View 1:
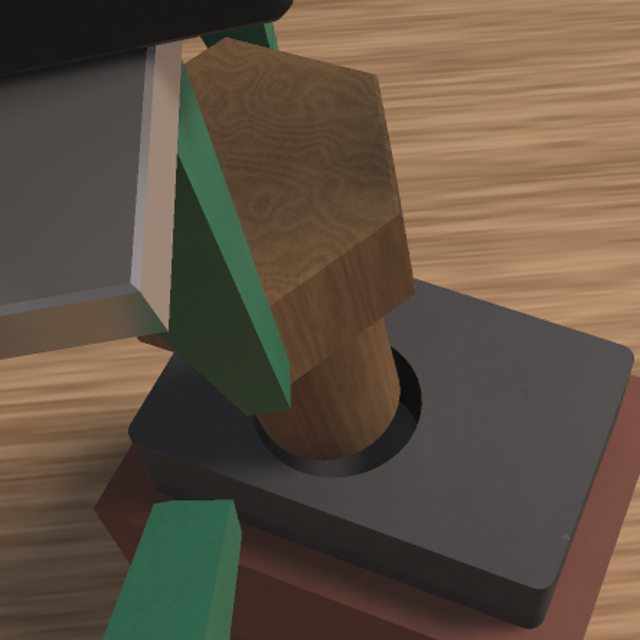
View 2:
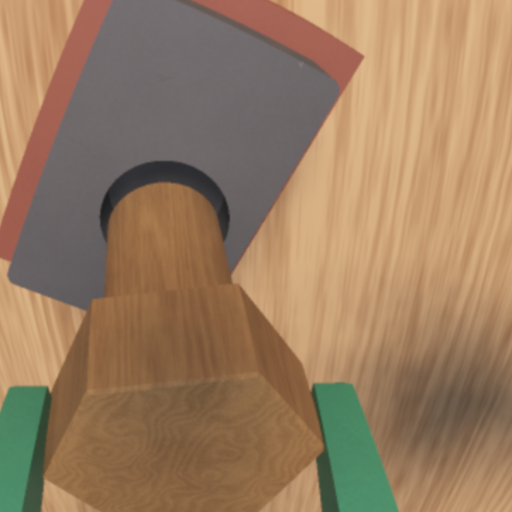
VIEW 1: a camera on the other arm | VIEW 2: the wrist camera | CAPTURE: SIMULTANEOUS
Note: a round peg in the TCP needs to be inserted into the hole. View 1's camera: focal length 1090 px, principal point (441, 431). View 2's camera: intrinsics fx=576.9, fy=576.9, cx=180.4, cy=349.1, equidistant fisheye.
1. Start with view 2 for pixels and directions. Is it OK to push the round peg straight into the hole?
No. Tilt the round peg's tail end 5 degrees left and 5 degrees toward the camera, pivoting on its tip. Then push it straight in.
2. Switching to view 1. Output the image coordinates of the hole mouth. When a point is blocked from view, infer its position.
(337, 401)
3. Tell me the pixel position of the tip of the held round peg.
(327, 393)
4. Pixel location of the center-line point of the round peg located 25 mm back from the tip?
(300, 324)
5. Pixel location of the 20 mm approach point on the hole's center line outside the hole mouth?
(327, 340)
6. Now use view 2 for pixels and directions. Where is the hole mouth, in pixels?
(164, 221)
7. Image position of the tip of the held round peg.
(163, 231)
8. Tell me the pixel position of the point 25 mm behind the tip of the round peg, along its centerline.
(169, 299)
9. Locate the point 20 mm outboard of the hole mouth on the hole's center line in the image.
(161, 264)
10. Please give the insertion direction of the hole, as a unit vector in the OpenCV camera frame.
[0.00, -0.63, 0.77]
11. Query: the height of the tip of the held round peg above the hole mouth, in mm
2.7
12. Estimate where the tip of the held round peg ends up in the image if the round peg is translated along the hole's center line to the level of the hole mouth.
(163, 226)
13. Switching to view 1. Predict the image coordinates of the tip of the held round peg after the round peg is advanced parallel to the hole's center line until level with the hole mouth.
(329, 401)
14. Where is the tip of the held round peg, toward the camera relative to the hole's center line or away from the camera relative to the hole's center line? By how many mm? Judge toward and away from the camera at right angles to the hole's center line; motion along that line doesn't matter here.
0.4 mm away
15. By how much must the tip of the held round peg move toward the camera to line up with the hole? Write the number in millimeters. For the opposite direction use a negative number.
0.4
